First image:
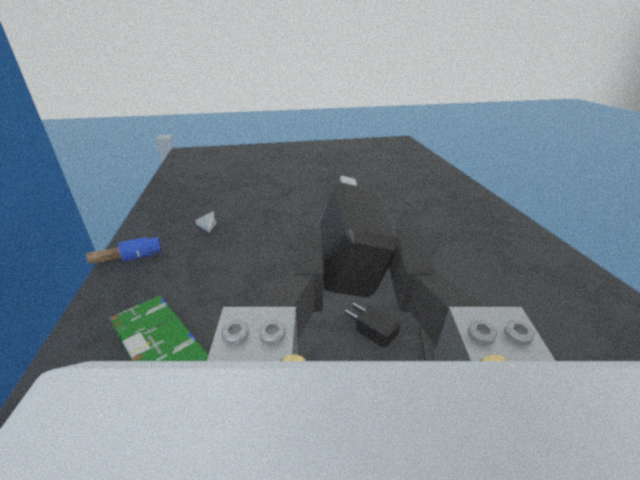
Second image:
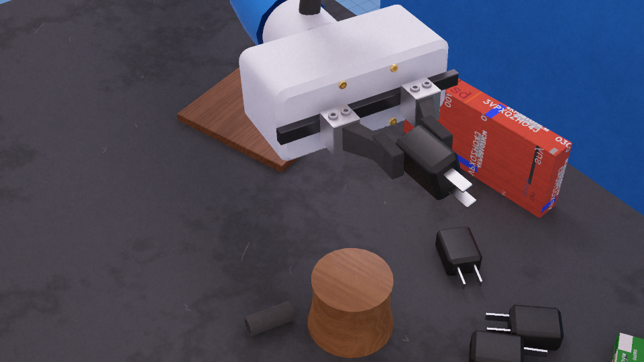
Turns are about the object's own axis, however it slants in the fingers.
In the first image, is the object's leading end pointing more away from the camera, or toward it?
away
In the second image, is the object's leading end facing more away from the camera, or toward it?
toward
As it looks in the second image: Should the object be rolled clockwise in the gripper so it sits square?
yes
